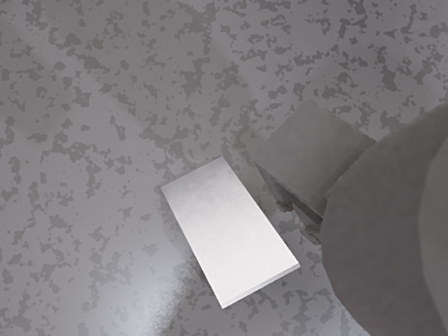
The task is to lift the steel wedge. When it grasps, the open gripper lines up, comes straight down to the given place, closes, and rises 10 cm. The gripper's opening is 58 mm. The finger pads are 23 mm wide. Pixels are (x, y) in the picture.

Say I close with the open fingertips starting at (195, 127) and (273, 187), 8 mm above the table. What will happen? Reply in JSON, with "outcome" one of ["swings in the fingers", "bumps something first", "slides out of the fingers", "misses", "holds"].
{"outcome": "slides out of the fingers"}
